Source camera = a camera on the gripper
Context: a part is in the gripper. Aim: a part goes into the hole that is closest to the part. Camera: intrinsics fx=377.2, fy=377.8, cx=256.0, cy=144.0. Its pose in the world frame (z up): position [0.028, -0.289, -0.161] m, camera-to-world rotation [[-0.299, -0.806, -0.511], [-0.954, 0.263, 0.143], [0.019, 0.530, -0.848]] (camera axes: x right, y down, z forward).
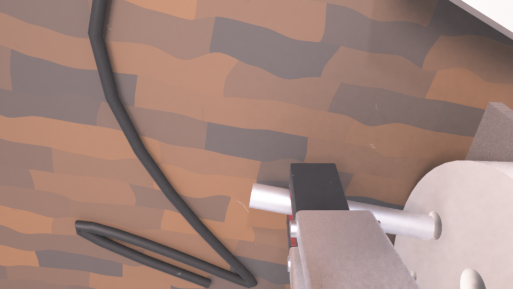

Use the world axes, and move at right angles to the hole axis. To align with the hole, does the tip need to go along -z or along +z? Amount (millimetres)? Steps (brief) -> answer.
Move toward the bottom of the picture ≈ -1.1 mm, along [-0.68, 0.25, 0.69]
Move to the far side ≈ 3.8 mm, along [-0.65, 0.24, -0.72]
z: -1.1 × 0.69 + 3.8 × -0.72 = -3.5 mm
=> -z, 3.5 mm

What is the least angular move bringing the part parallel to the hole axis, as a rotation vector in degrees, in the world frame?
[6, -2, 6]

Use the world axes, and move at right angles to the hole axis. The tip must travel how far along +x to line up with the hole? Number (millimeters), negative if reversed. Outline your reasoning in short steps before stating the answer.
Move toward the bottom of the picture ≈ -1.1 mm, along [-0.68, 0.25, 0.69]
Move to the far side ≈ 3.8 mm, along [-0.65, 0.24, -0.72]
x: -1.1 × -0.68 + 3.8 × -0.65 = -1.7 mm
=> -1.7

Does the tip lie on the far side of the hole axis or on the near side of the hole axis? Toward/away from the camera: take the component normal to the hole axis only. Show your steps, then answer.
Tip at (428, 227), hole at (434, 225)
Gap along the axis ≈ 4.5 mm
Pushed straight in, it lands at (439, 228)
Its miss has a component of 5.0 px to the near side
Scale that way ≈ 1.31 px/mm
Offset = 5.0 / 1.31 = 3.8 mm
=> Near side

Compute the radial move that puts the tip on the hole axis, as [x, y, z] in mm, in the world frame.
[-1.8, 0.6, -3.5]

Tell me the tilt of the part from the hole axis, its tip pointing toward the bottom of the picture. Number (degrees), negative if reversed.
9

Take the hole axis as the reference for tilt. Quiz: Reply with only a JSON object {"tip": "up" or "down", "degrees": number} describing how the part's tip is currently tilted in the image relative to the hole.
{"tip": "down", "degrees": 9}
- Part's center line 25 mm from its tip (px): (365, 216)
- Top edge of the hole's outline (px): (433, 212)
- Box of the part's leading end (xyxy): [422, 215, 434, 240]
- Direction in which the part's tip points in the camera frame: [0.98, 0.18, 0.00]
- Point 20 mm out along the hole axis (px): (385, 224)
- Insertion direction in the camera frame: [1.00, 0.03, 0.04]
